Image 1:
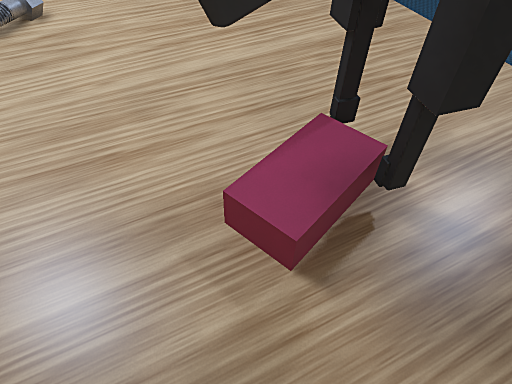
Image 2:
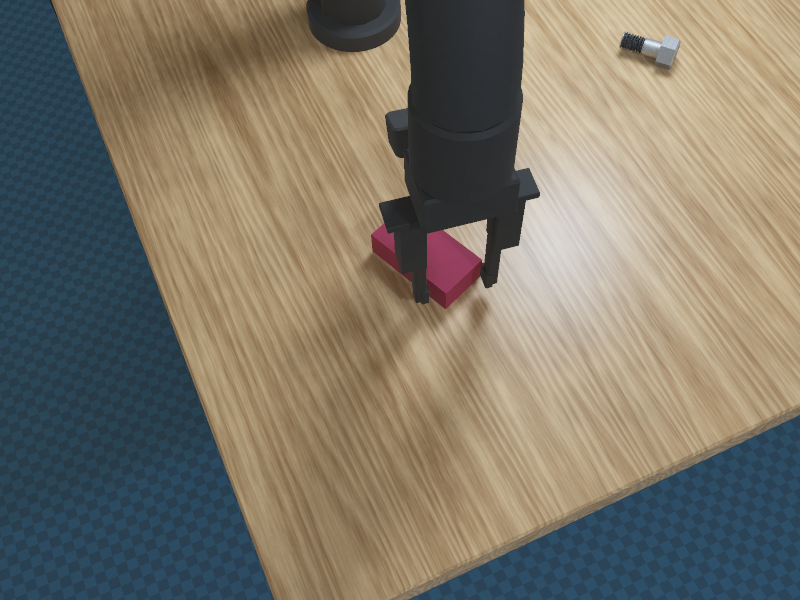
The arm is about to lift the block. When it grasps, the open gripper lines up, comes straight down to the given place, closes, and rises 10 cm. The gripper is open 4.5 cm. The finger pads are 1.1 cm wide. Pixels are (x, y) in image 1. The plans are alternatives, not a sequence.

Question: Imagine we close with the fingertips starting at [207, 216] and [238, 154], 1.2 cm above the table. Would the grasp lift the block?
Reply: No.

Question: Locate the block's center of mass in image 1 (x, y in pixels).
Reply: [307, 183]

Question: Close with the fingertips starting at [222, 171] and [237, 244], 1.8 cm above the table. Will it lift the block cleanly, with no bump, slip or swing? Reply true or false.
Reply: false
